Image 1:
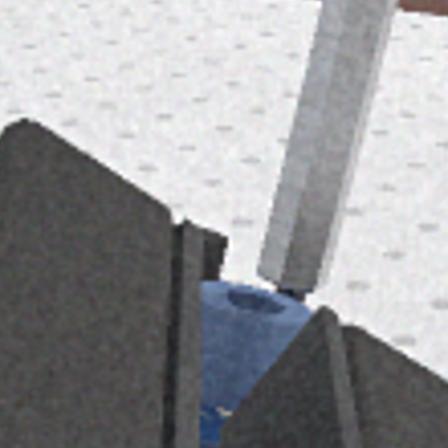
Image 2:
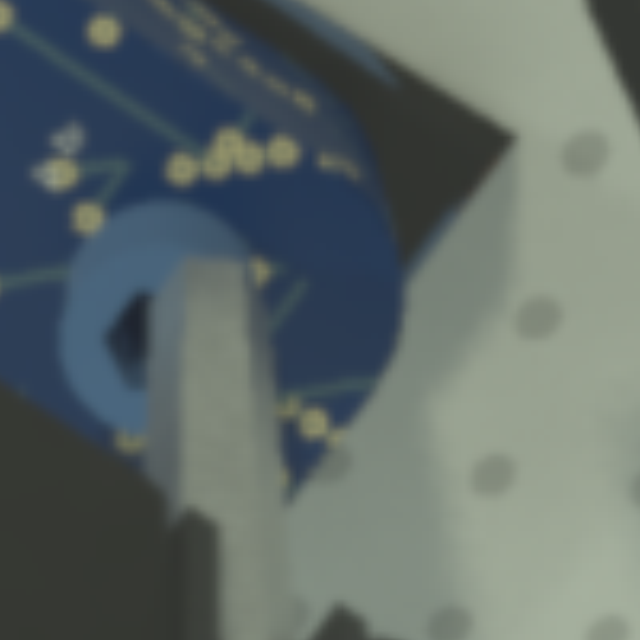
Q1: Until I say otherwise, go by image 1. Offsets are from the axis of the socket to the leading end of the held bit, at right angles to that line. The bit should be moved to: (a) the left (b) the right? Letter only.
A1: a
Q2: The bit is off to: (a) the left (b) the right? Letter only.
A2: b
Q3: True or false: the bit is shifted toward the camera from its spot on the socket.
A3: True
